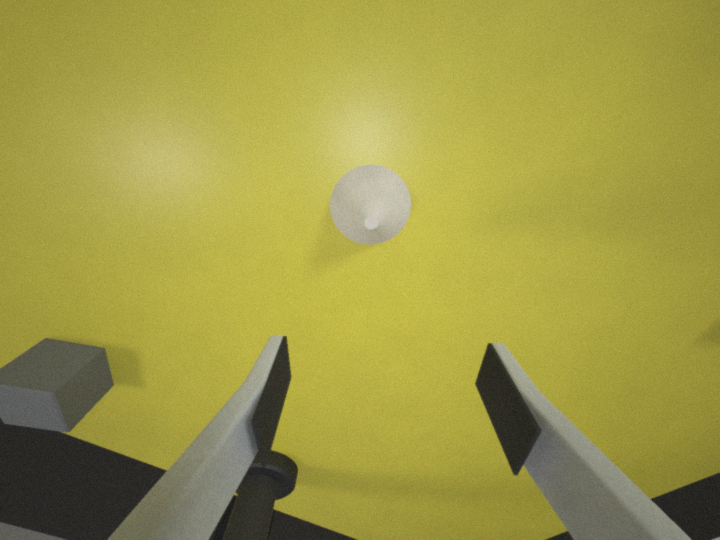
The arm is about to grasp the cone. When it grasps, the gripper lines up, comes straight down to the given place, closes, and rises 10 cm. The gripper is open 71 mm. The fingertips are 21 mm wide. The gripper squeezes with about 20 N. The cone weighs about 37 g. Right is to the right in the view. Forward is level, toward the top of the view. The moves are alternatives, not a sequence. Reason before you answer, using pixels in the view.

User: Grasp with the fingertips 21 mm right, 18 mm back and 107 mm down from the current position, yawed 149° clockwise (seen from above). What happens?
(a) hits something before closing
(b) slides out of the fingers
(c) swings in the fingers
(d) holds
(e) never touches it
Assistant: Open fingertips: (360, 289) and (448, 247)
Their height above the table: 28 mm
Way in: clear.
Between the pads: nothing. They close 24 mm to the side of it.
Answer: e

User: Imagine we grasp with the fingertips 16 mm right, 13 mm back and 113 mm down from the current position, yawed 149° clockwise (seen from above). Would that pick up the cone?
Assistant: Open fingertips: (355, 279) and (441, 237)
Their height above the table: 22 mm
Way in: clear.
Between the pads: nothing. They close 13 mm to the side of it.
Answer: No.
